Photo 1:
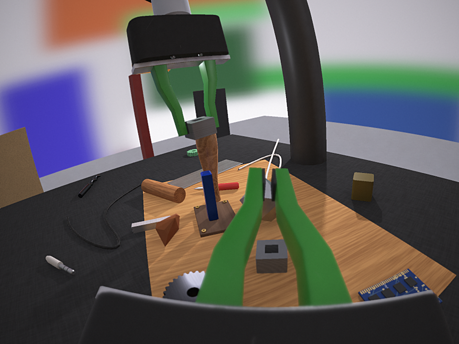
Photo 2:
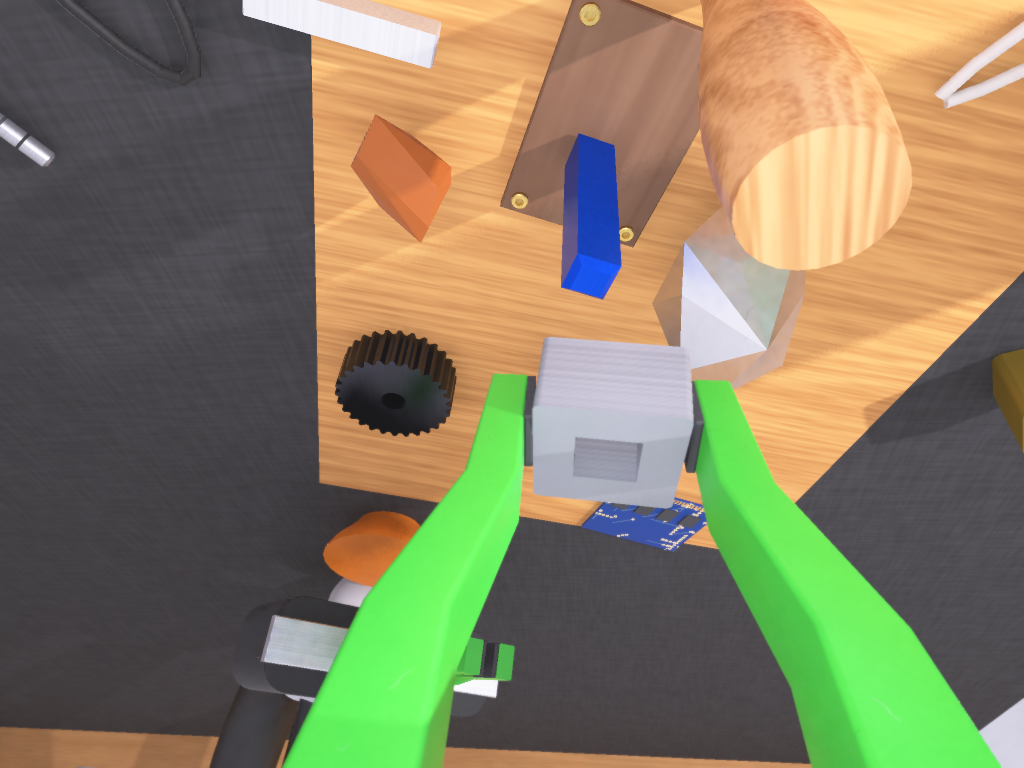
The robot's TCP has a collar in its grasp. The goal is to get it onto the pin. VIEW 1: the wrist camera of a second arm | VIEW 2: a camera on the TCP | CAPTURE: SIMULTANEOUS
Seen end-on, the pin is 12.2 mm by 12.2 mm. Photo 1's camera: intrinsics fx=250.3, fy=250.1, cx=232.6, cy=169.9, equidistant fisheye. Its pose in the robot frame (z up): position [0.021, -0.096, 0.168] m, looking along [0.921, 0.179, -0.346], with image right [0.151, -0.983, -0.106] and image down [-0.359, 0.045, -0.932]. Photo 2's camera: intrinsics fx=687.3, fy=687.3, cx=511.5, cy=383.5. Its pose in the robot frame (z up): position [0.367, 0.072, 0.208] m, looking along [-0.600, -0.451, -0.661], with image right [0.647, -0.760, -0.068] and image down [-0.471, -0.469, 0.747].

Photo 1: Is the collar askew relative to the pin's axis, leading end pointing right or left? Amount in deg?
Right, 4 degrees
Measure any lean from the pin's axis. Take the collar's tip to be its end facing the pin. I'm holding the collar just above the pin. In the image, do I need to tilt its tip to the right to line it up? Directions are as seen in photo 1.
No
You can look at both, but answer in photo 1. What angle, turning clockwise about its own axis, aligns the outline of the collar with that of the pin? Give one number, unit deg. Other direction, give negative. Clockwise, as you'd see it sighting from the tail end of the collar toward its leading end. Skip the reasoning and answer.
19
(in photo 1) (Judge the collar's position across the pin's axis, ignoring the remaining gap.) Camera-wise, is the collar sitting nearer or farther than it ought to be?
farther
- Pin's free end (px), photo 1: (205, 172)
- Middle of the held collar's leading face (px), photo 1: (200, 135)
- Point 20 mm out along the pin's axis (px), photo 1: (203, 155)
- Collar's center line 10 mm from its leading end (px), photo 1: (199, 126)
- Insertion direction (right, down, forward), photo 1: [0.11, 0.93, 0.35]
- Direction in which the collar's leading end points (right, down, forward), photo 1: [0.18, 0.92, 0.36]
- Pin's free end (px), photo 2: (590, 282)
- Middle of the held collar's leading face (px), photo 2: (610, 390)
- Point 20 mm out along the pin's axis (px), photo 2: (591, 335)
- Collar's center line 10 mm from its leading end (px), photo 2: (608, 426)
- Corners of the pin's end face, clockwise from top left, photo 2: (581, 266), (611, 275), (599, 297), (570, 289)
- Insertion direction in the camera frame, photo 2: [0.07, -0.75, 0.66]
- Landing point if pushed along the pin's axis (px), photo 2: (606, 263)
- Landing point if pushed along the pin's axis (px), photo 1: (206, 169)
